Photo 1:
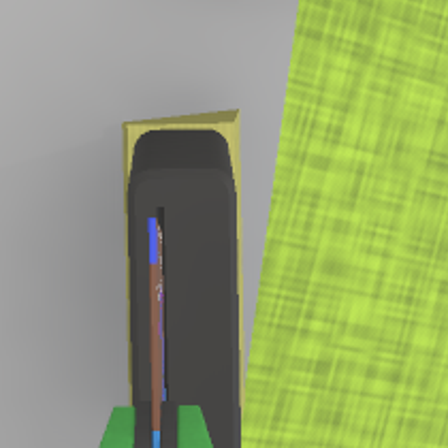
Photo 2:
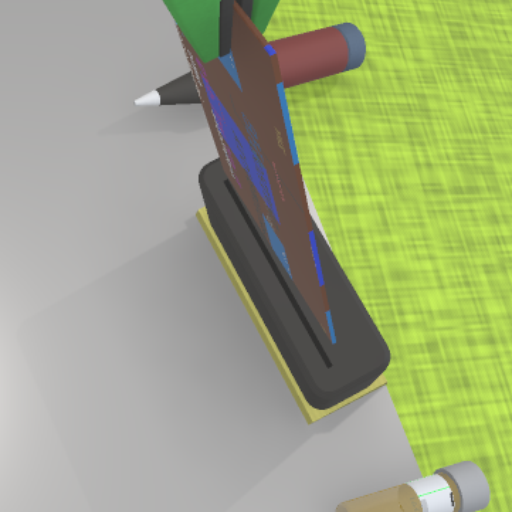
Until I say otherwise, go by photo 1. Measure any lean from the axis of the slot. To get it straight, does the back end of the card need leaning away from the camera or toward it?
Away from the camera
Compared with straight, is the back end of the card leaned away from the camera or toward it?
Toward the camera
